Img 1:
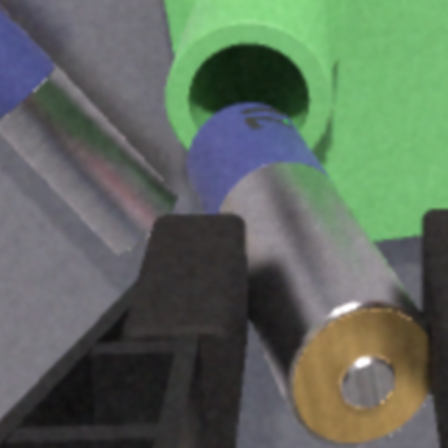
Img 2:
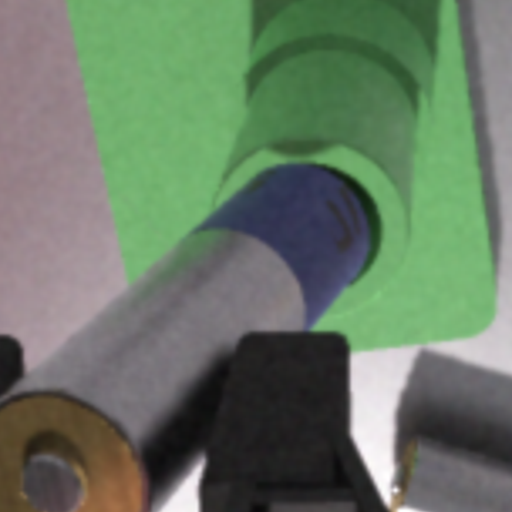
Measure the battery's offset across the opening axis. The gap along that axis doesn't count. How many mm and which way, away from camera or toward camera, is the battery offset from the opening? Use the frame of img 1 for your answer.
4 mm away from the camera.
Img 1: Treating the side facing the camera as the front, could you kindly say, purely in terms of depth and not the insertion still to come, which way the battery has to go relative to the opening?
Toward the front
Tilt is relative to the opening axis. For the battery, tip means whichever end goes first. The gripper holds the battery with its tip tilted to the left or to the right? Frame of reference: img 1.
The tip is tilted to the left.
